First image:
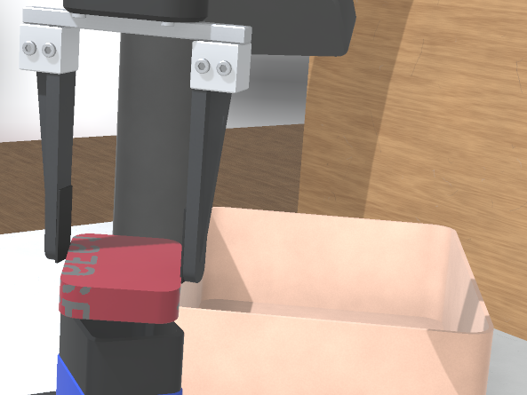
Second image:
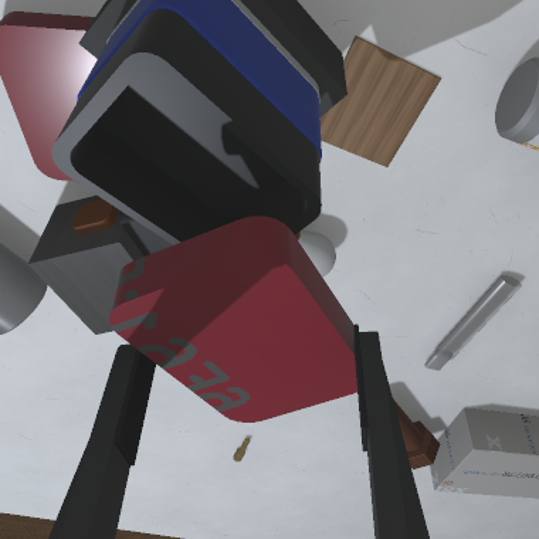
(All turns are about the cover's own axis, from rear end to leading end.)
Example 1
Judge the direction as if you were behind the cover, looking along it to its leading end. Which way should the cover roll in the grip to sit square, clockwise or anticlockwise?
clockwise
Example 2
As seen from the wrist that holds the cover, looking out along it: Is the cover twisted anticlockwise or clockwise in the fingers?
anticlockwise
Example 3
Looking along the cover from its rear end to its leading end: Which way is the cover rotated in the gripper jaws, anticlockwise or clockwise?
anticlockwise
